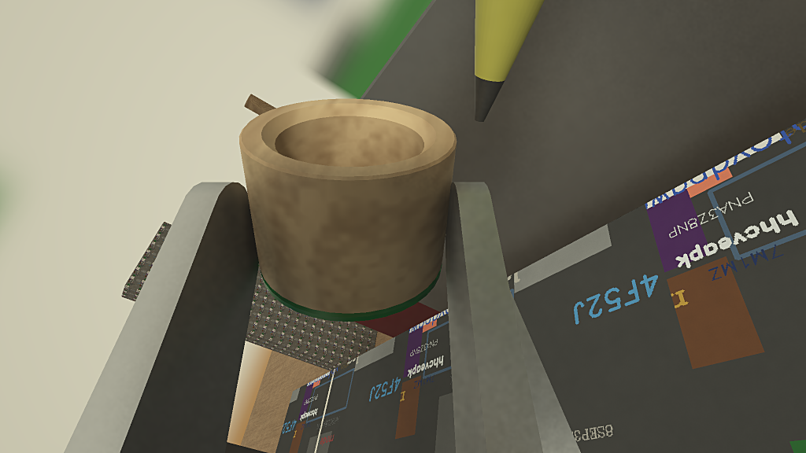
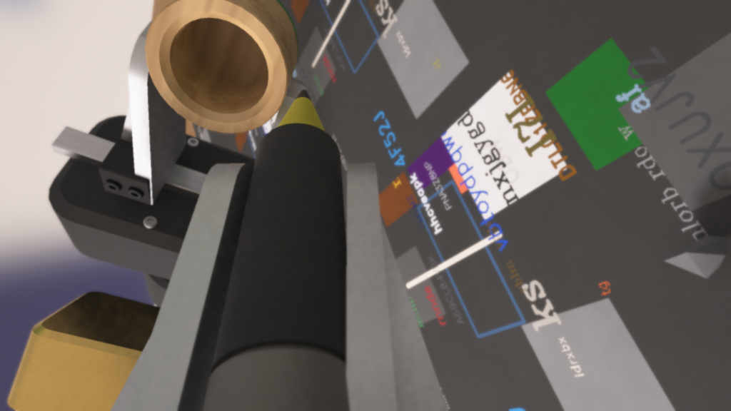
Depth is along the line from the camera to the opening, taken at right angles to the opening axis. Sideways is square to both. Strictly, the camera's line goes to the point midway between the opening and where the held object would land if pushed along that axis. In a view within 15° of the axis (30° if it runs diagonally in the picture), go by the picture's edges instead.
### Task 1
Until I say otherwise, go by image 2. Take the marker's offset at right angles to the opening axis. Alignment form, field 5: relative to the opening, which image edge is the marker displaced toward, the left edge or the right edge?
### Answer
Right edge

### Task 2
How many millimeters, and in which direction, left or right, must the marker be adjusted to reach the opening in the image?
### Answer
22 mm, left

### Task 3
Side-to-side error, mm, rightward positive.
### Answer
22 mm

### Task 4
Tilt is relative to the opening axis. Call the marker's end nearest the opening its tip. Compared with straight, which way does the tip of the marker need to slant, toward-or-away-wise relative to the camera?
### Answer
Away from the camera

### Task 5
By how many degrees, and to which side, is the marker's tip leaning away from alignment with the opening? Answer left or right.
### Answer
5 degrees, left
